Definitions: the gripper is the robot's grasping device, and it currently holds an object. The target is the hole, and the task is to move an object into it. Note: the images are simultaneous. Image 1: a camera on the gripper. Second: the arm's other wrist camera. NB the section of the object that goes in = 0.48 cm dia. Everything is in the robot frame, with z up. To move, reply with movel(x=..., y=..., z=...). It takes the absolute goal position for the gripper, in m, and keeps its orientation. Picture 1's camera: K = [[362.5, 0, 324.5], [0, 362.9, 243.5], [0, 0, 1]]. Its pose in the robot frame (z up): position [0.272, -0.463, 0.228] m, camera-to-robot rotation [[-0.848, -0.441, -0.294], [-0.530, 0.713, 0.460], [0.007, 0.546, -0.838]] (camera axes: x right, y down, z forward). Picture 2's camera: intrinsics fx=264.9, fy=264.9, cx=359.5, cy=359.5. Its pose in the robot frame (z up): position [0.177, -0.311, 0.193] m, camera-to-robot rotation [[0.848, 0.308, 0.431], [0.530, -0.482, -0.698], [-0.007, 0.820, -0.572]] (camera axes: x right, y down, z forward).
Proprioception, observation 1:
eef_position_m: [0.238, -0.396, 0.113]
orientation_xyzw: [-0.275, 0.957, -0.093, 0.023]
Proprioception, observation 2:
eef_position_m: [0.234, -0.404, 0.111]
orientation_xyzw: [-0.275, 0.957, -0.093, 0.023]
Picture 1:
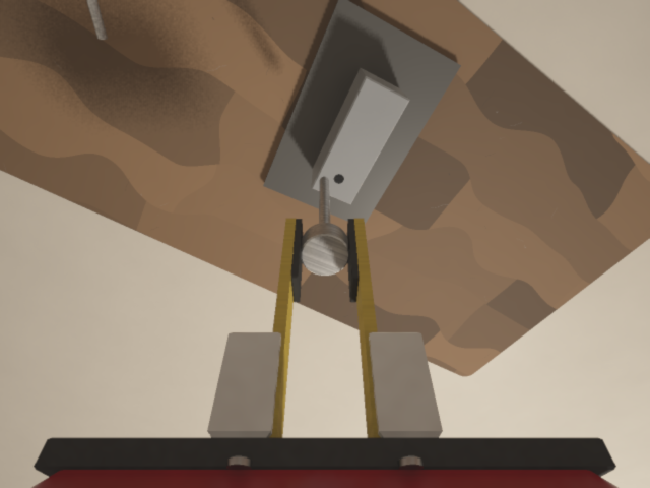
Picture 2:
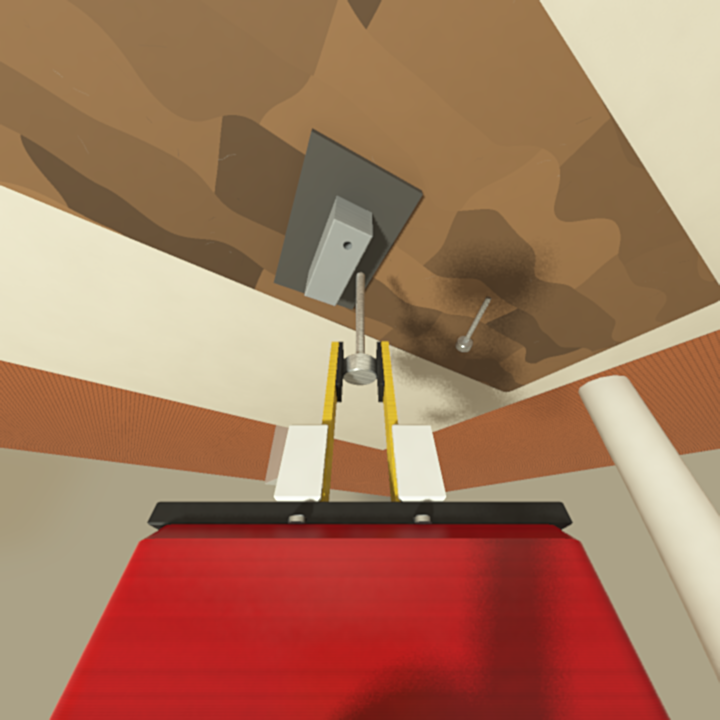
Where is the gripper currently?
[0.234, -0.404, 0.111]
